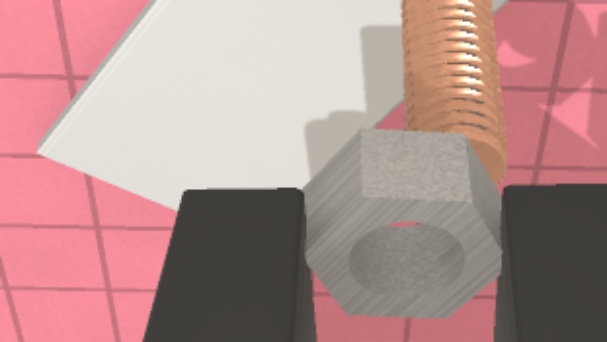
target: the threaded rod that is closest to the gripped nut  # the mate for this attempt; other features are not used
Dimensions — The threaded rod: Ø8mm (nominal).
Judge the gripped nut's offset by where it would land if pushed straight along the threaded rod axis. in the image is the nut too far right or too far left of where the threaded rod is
too far left
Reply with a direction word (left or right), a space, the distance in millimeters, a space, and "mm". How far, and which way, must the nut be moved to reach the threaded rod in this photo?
right 4.1 mm
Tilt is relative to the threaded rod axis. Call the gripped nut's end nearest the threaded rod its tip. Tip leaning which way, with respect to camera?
Away from the camera.
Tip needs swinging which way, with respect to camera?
Toward the camera.
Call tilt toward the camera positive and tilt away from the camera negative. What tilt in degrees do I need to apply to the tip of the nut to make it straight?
+3.2°
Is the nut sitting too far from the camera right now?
No
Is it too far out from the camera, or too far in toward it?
Too far in toward the camera, 1.3 mm.
